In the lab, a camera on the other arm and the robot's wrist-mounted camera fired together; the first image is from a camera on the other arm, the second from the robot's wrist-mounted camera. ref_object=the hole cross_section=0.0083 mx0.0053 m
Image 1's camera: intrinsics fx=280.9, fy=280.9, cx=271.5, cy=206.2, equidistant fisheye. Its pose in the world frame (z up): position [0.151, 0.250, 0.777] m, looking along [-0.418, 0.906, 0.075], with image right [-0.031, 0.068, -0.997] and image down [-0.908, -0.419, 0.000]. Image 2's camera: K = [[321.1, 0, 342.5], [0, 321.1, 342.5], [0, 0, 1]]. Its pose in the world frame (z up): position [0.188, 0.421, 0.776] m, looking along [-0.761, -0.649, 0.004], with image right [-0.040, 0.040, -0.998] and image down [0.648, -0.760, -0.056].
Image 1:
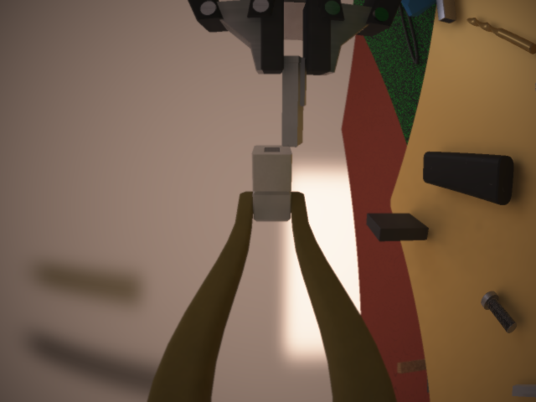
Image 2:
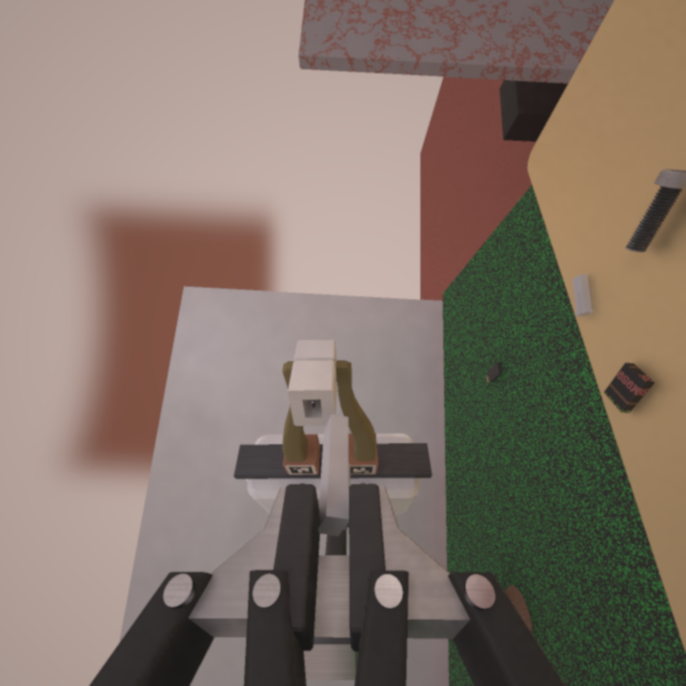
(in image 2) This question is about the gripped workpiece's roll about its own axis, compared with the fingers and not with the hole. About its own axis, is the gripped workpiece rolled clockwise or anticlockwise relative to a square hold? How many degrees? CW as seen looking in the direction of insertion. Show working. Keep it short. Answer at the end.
Across its leading end, its midline runs from [327, 421] to [343, 424]
Square in the fingers, that would run from [327, 423] to [344, 422]
So it's rolled about 19° clockwise
=> 19° clockwise

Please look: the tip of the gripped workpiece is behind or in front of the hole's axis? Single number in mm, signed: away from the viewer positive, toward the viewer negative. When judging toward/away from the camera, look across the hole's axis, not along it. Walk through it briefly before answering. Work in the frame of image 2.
Image 2: leading end at [335, 422], hole at [312, 408]
Image 1: leading end at [292, 144], hole at [271, 149]
Let g be the gap along the axis, d the offset away from image 2's camera, and s the offset to the right in image 2
s ≈ 7.1 mm
In image 2 it looks 3.4 mm out along the axis: 0.77 g + 0.64 d - 0.03 s = 3.4
In image 1 it looks 1.6 mm out along the axis: 0.98 g - 0.19 d - 0.02 s = 1.6
Solving: g = 2.3 mm, d = 2.8 mm
=> 2.8

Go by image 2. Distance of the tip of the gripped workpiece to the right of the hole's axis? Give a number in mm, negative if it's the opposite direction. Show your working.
Leading end at [335, 422], hole at [312, 408]
Gap along the axis ≈ 2.3 mm
Pushed straight in, it lands at [336, 416]
Its miss has a component of 23.8 px to the right
Scale that way ≈ 3.36 px/mm
Offset = 23.8 / 3.36 = 7.1 mm
=> 7.1

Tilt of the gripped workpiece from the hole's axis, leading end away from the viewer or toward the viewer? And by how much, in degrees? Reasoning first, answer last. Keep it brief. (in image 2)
If it were straight, the gripped workpiece would be seen about 53° from end-on
It's seen about 53° from end-on
Its rear end leans 53 - 53 = 0°
=> 0°

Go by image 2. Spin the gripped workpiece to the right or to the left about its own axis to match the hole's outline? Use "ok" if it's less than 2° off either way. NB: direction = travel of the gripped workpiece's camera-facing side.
Left

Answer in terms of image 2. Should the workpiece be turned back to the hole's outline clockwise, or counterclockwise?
counterclockwise
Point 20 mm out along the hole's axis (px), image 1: [271, 91]
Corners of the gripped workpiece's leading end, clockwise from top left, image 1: [281, 146], [288, 142], [302, 143], [297, 147]
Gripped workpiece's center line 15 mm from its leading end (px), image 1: [293, 99]
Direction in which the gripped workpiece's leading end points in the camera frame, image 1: [0.00, 0.92, 0.39]
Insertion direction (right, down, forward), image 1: [0.00, 0.92, 0.39]
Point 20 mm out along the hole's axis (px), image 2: [305, 472]
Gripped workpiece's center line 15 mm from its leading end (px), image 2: [334, 470]
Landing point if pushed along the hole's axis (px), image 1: [292, 151]

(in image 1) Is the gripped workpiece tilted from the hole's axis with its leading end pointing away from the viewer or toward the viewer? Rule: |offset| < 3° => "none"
none
